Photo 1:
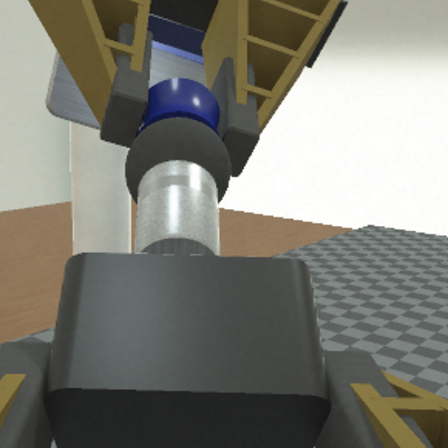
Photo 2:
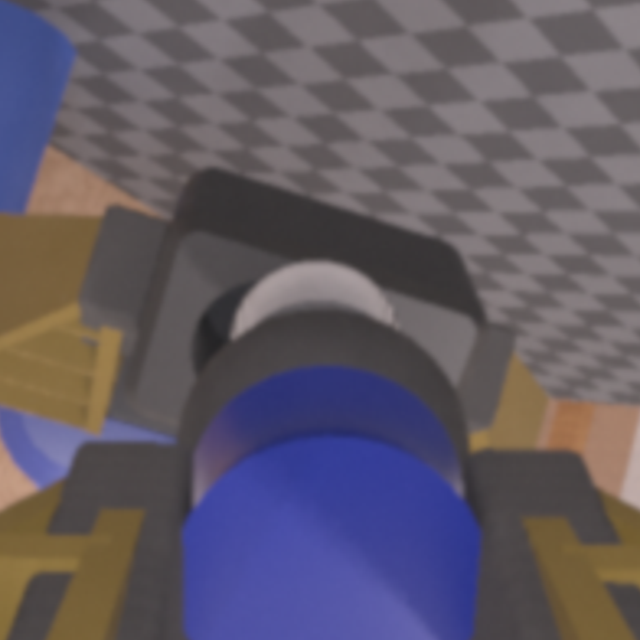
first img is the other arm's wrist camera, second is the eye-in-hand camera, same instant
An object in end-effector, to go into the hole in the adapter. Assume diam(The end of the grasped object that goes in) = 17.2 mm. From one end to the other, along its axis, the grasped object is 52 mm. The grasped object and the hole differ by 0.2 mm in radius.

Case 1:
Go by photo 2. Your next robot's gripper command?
Move the object 5.2 mm to the left and 6.5 mm further from the camera. Then slide it straight in.
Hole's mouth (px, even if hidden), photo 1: [159, 299]
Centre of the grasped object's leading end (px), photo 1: [176, 268]
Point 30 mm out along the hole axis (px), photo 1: [163, 183]
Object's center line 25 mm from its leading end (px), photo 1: [177, 187]
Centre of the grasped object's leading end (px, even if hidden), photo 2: [315, 342]
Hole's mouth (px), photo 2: [267, 353]
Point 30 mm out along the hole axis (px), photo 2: [260, 462]
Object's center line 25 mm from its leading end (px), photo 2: [320, 431]
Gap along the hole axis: 14.3 mm
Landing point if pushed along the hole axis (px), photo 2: [313, 299]
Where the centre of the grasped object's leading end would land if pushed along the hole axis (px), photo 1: [175, 326]
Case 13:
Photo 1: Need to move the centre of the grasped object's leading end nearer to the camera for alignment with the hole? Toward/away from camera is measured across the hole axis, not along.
Yes
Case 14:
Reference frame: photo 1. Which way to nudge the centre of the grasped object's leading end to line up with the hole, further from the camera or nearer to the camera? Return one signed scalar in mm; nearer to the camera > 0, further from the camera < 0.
+7.8
